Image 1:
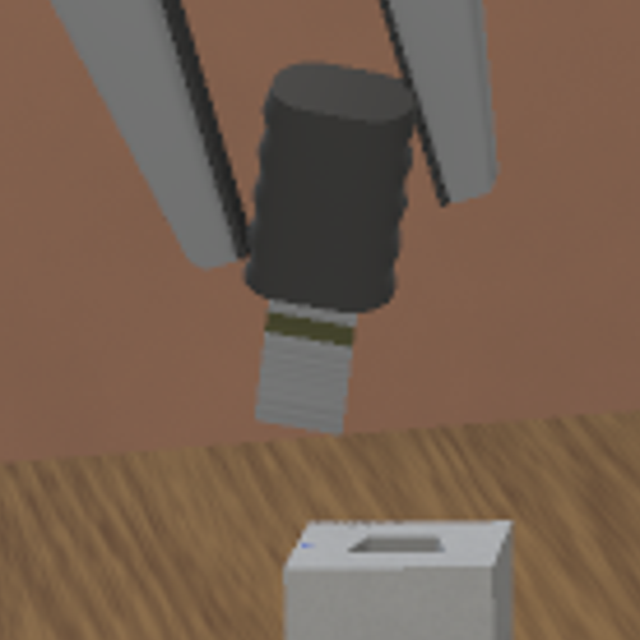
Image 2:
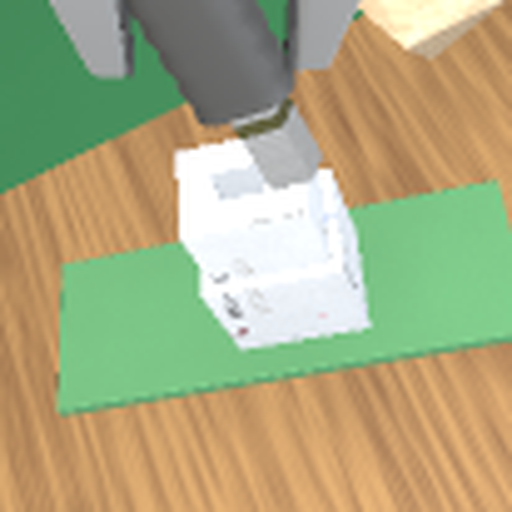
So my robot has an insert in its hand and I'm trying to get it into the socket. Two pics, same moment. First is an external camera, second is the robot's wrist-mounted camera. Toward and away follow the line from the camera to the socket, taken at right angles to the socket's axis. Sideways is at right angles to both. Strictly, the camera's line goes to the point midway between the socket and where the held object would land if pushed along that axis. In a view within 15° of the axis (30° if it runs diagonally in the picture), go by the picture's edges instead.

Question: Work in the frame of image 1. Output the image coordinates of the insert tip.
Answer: (302, 416)

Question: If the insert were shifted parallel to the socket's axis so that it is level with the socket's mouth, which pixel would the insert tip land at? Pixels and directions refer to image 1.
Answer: (304, 523)

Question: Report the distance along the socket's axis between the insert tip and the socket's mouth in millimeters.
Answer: 11.8 mm

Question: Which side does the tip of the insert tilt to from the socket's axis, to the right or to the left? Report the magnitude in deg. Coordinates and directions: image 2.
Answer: right, 3.7°

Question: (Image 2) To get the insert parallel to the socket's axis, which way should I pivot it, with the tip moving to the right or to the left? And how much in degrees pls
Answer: left, 3.7°

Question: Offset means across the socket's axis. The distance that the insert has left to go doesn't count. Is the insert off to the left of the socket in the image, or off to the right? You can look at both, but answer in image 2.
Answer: It's off to the right.

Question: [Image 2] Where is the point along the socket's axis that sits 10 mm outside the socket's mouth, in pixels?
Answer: (223, 151)

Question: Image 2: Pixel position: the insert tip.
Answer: (294, 175)

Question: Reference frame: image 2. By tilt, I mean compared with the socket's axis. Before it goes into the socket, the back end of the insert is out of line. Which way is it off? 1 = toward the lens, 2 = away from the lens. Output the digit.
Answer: 2

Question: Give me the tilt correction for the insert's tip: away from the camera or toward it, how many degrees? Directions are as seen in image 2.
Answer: Away from the camera, 19.2°

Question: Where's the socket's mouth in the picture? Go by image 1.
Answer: (399, 544)

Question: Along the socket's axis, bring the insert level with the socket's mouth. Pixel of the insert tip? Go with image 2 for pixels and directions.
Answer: (311, 211)

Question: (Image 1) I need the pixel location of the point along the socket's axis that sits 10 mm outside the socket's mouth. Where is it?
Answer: (398, 452)

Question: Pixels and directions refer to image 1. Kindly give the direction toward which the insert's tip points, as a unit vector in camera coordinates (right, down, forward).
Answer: [-0.19, 0.90, 0.40]

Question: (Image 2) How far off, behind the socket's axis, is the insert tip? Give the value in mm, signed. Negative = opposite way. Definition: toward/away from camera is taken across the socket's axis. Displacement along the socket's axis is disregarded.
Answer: -11.0

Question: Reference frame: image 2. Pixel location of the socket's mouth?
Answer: (240, 182)

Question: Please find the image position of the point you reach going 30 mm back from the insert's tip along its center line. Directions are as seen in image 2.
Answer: (204, 24)

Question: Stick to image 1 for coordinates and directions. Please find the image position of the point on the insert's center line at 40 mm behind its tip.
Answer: (343, 92)

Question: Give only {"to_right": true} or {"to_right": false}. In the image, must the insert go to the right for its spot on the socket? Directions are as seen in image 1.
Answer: {"to_right": true}

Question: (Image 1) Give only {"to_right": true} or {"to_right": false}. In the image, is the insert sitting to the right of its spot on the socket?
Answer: {"to_right": false}
